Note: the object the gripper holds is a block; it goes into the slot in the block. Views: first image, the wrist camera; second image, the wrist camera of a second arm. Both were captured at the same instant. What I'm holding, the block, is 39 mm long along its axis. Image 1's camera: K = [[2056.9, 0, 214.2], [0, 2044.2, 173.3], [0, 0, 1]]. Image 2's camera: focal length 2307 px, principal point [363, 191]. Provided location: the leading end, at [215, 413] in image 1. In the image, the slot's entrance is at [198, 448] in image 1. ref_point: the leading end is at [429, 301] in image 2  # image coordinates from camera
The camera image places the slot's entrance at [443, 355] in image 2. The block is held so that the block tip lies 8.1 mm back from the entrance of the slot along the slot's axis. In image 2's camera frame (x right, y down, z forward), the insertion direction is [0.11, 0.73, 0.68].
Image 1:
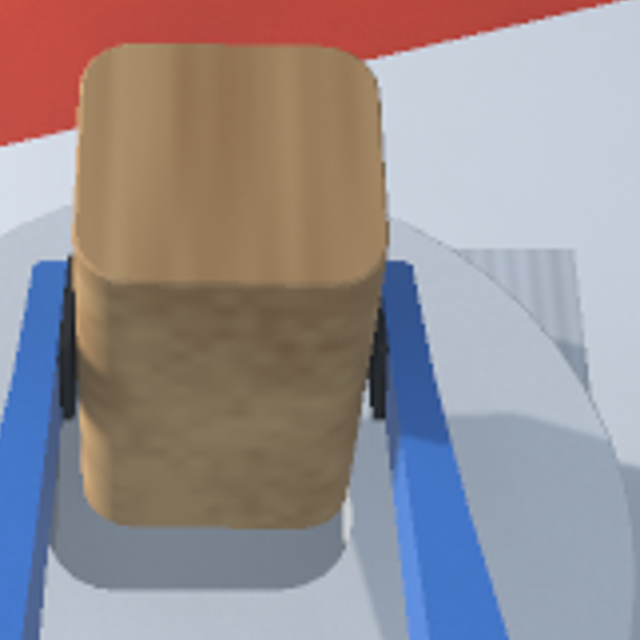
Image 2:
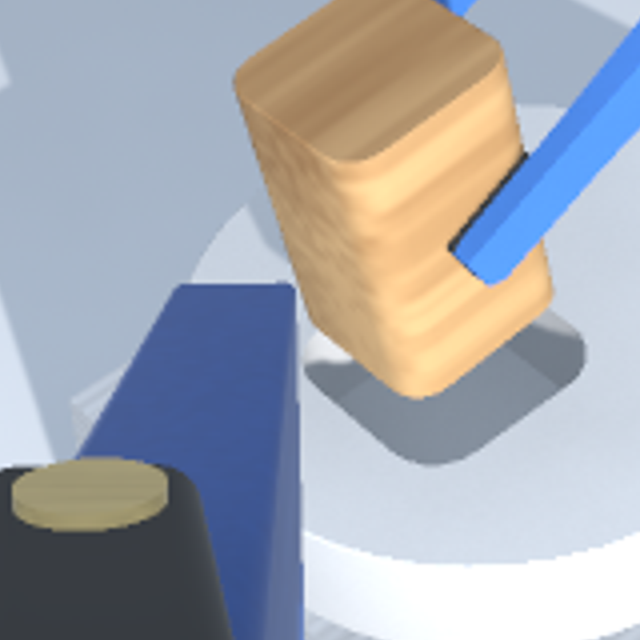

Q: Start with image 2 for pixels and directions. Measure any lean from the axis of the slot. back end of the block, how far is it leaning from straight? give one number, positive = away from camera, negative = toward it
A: -2°
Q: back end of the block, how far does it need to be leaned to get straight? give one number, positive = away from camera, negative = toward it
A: +2°
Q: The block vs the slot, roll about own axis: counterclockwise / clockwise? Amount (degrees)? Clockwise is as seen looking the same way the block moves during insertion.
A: 0°
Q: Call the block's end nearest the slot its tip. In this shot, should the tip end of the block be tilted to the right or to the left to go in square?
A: It should be tilted to the left.
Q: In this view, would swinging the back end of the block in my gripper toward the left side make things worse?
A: Yes
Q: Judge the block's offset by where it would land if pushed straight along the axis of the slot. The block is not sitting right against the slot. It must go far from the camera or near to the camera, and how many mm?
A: Near to the camera, by 1.5 mm.
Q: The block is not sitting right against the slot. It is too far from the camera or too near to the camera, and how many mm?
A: Too far from the camera, by 1.5 mm.
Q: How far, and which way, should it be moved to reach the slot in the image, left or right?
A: 0.8 mm right
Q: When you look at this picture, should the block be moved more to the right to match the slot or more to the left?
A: right
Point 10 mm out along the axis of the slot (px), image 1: [197, 403]
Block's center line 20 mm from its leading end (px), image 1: [222, 293]
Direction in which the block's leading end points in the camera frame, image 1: [-0.03, 0.61, 0.79]
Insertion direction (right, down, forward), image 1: [0.00, 0.54, 0.84]
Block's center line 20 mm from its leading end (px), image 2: [398, 186]
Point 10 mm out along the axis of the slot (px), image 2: [435, 298]
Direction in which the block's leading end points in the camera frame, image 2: [0.20, 0.69, 0.69]
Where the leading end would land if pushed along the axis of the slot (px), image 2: [435, 347]
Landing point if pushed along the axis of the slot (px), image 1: [215, 450]
